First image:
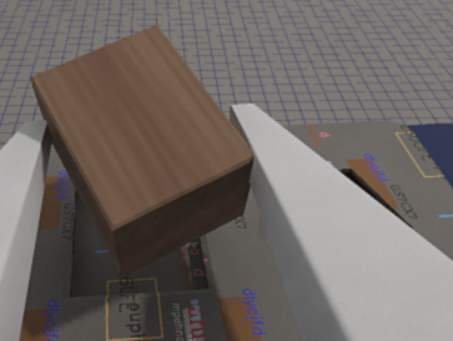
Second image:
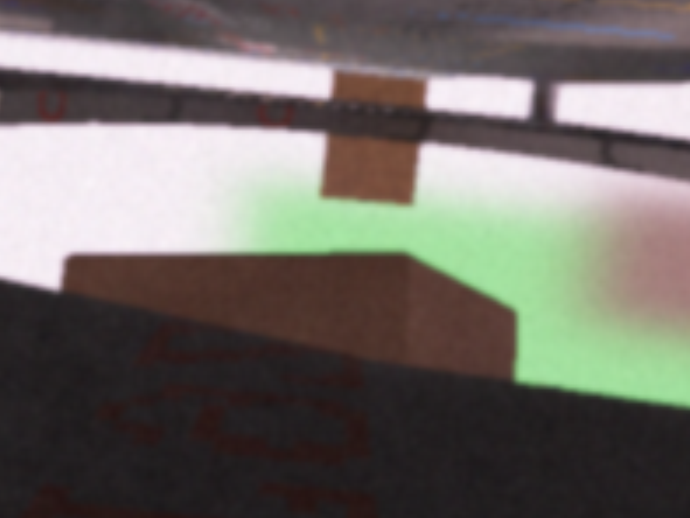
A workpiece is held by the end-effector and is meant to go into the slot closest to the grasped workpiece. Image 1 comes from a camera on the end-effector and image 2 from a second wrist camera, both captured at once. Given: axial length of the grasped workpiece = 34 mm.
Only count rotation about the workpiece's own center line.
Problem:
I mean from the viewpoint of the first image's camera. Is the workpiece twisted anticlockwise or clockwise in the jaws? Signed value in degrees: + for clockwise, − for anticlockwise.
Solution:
-24
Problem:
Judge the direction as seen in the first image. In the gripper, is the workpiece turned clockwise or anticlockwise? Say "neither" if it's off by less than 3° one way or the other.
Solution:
anticlockwise
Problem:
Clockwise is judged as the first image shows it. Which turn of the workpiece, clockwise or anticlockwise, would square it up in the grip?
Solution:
clockwise
